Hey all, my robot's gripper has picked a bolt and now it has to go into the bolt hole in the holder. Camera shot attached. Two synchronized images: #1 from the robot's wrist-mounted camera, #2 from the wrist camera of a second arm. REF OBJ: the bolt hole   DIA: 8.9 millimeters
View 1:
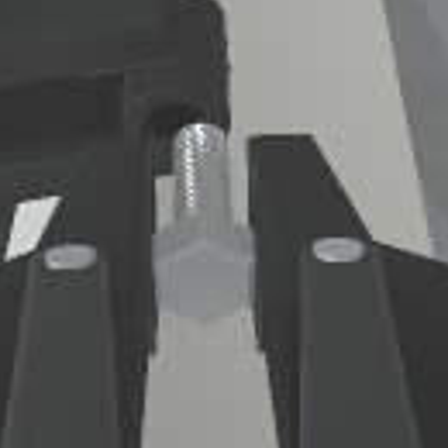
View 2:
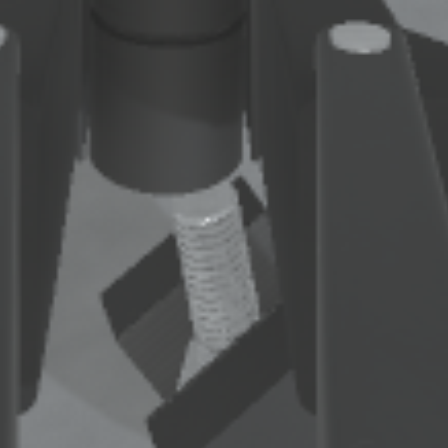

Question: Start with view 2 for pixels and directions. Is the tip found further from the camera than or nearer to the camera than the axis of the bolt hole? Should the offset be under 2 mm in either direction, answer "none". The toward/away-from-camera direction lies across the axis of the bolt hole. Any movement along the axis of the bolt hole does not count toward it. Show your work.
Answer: View 2: tip at (203, 197), bolt hole at (165, 153)
View 1: tip at (200, 143), bolt hole at (175, 126)
Let g be the gap along the axis, d the offset away from view 2's camera, and s the offset to the right in view 2
s ≈ 4.4 mm
In view 2 it looks 4.5 mm out along the axis: 0.87 g - 0.49 d + 0.01 s = 4.5
In view 1 it looks 3.6 mm across the axis (right is positive): 0.94 d - 0.34 s = 3.6
Solving: g = 8.2 mm, d = 5.4 mm
Final answer: Further

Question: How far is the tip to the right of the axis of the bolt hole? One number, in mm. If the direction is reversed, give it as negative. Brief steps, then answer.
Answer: Tip at (203, 197), bolt hole at (165, 153)
Gap along the axis ≈ 8.1 mm
Pushed straight in, it lands at (204, 129)
Its miss has a component of 38.9 px to the right
Scale that way ≈ 8.88 px/mm
Offset = 38.9 / 8.88 = 4.4 mm
Final answer: 4.4
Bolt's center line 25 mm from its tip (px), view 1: (204, 271)
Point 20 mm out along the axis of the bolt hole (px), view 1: (175, 237)
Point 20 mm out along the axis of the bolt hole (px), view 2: (161, 326)
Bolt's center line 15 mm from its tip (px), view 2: (225, 314)
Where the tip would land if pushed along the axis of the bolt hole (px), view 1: (199, 100)

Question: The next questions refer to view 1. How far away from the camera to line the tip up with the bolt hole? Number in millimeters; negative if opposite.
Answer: 5.9

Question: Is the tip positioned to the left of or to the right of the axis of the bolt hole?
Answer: Right

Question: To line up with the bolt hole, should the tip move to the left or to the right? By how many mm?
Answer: Left, 3.7 mm
